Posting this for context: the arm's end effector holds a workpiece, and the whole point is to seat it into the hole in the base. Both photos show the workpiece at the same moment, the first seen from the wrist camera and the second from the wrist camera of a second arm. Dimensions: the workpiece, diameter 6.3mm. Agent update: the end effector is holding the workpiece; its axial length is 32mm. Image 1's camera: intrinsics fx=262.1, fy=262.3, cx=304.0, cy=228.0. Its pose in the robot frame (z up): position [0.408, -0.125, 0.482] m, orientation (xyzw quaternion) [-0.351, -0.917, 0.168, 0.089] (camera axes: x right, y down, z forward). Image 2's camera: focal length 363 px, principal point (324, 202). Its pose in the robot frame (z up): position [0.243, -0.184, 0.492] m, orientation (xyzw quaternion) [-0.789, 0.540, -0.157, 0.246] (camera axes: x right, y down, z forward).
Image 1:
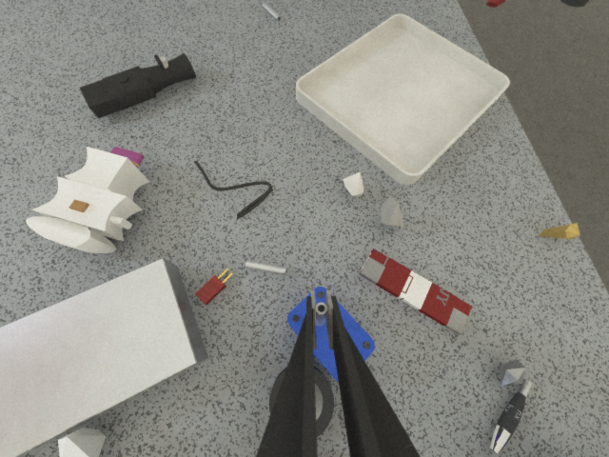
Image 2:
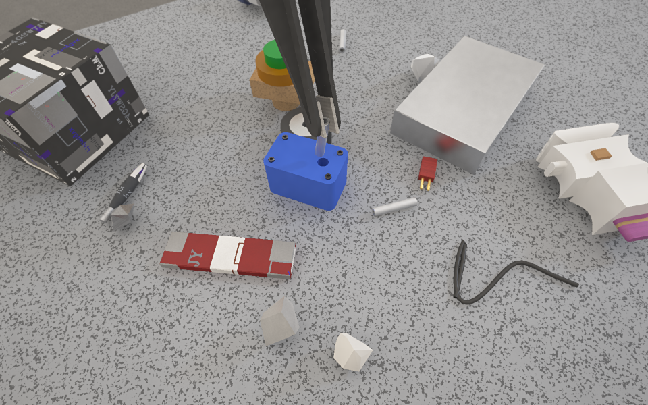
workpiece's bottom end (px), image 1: (319, 320)
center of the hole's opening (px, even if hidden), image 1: (317, 315)
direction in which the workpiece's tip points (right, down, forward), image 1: [0.02, 0.50, 0.86]
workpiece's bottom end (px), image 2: (319, 152)
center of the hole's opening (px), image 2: (323, 162)
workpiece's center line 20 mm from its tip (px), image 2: (322, 133)
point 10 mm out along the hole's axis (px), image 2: (322, 152)
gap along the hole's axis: 6 mm
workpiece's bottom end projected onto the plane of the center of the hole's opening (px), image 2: (319, 159)
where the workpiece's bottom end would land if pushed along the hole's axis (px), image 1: (318, 321)
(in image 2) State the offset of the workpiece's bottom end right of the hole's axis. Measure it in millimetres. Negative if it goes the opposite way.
-2
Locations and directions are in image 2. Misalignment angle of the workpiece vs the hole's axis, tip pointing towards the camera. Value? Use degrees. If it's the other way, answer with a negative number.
-6
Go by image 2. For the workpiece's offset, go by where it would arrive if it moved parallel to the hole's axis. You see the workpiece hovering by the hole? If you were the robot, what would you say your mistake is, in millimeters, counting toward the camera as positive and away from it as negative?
-3 mm
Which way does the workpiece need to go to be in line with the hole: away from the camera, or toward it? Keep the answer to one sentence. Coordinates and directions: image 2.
It needs to go toward the camera.
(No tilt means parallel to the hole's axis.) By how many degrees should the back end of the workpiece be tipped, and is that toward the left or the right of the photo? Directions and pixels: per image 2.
7°, toward the left.
